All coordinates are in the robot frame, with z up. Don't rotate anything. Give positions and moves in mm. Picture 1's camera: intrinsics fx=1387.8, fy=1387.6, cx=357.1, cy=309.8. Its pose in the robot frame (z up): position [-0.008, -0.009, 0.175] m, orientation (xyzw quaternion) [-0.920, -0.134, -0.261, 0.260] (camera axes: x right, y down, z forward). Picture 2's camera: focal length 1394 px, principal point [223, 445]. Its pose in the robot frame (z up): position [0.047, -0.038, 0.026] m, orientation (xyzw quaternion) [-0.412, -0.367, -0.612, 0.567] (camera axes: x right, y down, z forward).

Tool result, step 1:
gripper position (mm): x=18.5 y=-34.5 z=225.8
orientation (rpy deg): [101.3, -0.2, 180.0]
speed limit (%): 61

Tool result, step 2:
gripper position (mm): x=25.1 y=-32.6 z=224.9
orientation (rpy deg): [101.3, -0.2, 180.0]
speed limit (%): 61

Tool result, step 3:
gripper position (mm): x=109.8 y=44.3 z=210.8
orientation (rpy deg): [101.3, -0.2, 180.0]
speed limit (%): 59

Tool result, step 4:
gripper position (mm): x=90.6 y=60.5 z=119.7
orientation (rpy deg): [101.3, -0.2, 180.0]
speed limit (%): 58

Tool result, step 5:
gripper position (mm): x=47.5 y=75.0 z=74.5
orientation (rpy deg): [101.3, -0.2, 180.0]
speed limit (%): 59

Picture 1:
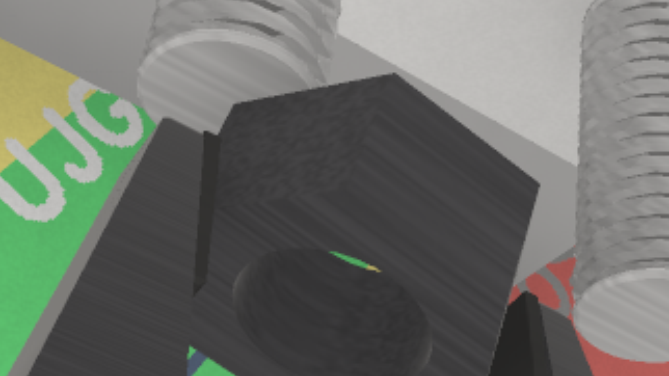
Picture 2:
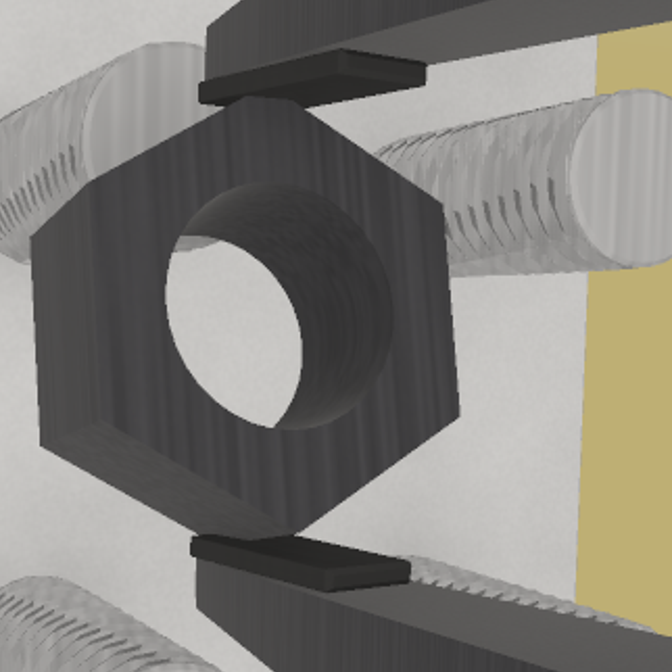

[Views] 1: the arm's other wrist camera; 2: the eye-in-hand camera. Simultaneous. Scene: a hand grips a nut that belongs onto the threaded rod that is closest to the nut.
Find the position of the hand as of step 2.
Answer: x=25.1 y=-32.6 z=224.9
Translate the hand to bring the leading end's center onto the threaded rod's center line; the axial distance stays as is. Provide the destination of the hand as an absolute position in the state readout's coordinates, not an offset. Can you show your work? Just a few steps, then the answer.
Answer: Now at x=47.5 y=75.0 z=74.5
Move by x=-18.3 y=0.0 z=-0.7
x: 47.5 - 18.3 = 29.2
y: 75.0 + 0.0 = 75.0
z: 74.5 - 0.7 = 73.8
Answer: x=29.2 y=75.0 z=73.8
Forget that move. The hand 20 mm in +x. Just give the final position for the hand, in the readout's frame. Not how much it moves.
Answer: x=67.5 y=75.0 z=74.5
